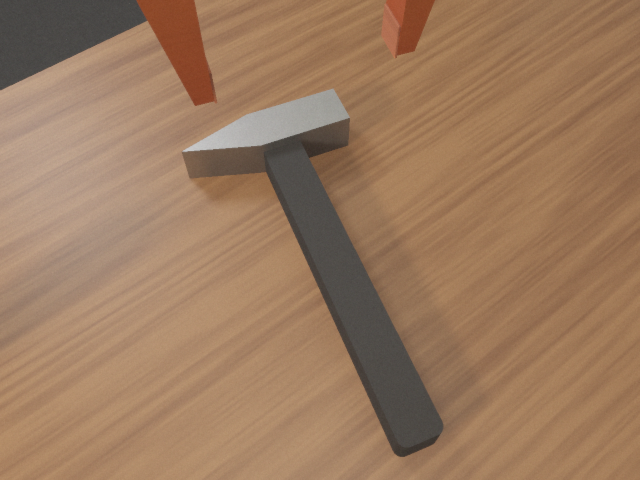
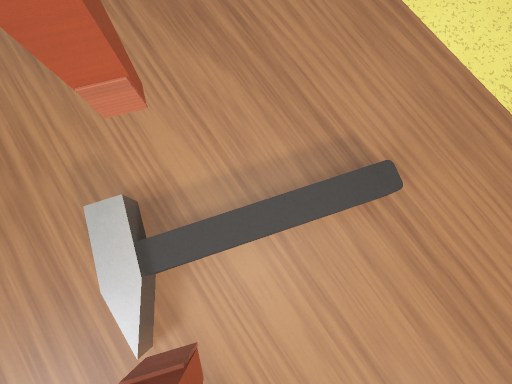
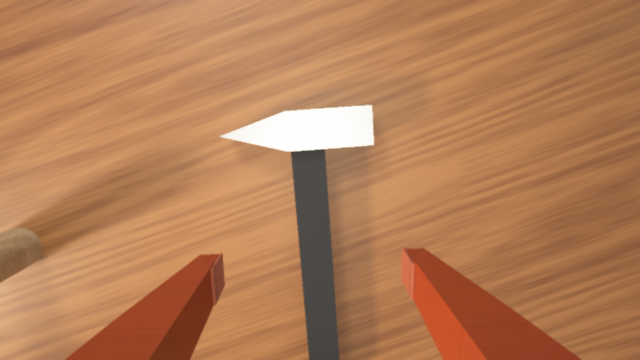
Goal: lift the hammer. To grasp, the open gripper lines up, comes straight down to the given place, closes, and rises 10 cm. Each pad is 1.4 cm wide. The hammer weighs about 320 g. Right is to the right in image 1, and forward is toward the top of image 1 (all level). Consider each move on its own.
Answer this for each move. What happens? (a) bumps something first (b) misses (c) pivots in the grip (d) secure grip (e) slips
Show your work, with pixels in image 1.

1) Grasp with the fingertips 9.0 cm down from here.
Open fingertips: [239, 221] and [371, 184]
Their height above the table: 1.4 cm
Way in: clear.
The fingers overlap it by 0.3 cm from their tips.
Width at the pads: 2.0 cm
Once gripped, the pads press on it head-on.
Weight: about 320 g
Center of mass: [286, 150], 3.8 cm horizontally from the middle of where it's gripped
The pads can hold that.
Answer: d

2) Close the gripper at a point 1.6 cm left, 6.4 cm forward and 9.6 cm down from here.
Open fingertips: [220, 130] and [339, 100]
Their height above the table: 0.8 cm
Way in: clear.
The fingers overlap it by 1.5 cm from their tips.
They meet a corner or a slope.
That's too steep for friction to hold.
Answer: e
